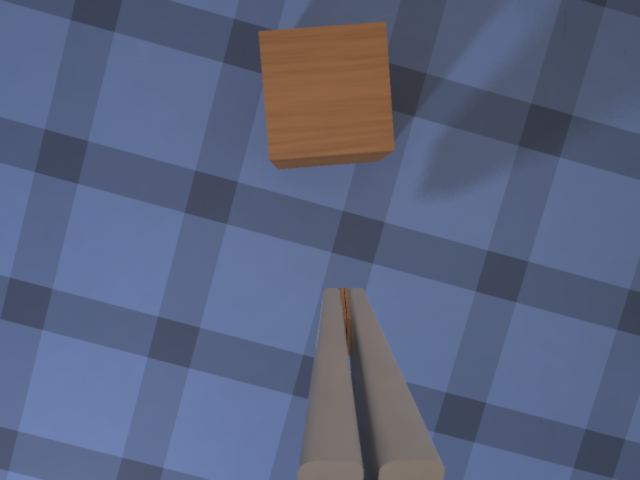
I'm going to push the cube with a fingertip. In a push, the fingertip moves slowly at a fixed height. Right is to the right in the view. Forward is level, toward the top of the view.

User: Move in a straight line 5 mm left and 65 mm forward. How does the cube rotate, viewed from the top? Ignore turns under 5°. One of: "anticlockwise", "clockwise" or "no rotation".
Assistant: no rotation

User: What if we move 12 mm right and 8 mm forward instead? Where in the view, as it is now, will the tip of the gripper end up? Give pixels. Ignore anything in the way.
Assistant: (381, 280)

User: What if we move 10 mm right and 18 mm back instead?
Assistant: (374, 359)
